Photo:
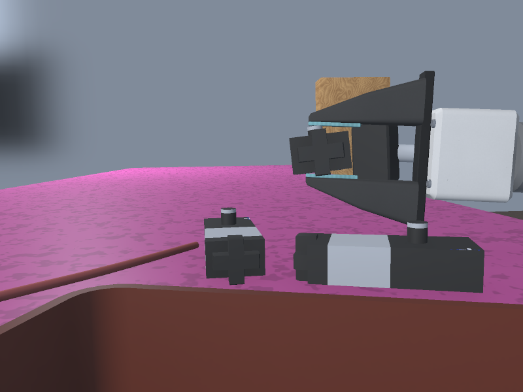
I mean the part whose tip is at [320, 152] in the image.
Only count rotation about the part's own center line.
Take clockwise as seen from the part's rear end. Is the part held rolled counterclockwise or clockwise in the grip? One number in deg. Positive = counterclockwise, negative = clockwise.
-9
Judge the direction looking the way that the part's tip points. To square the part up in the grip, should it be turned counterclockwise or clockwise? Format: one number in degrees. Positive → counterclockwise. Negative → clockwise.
9
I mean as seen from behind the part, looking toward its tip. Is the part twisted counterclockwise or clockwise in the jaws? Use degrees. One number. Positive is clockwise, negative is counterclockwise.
9
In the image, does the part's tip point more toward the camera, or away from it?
Toward
